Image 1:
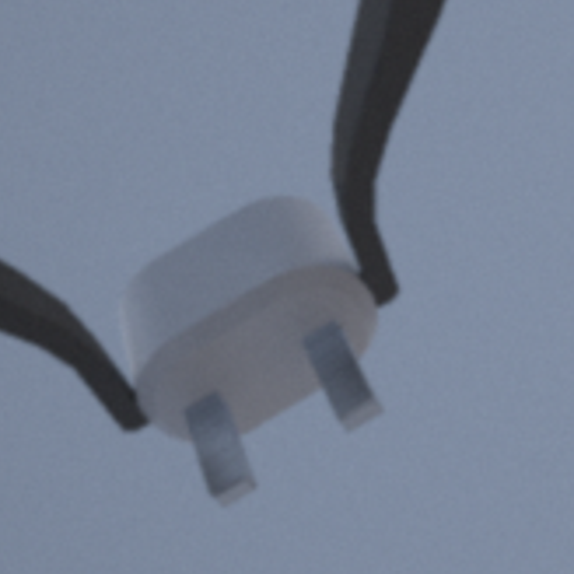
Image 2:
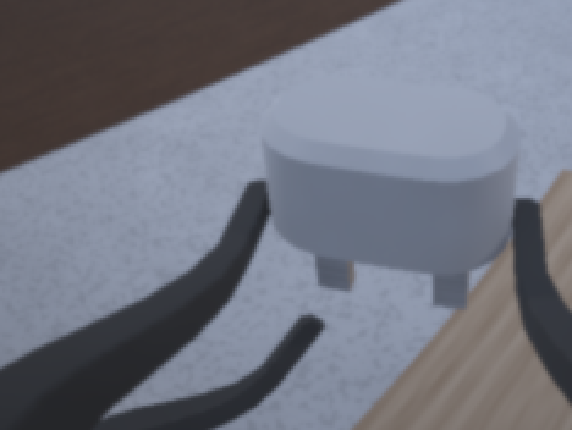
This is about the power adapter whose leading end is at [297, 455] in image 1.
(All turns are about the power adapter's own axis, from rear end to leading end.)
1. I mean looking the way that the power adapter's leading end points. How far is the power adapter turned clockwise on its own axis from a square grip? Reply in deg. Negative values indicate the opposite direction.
+6
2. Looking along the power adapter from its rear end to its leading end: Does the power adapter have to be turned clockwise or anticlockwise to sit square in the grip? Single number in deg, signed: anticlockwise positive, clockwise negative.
+6
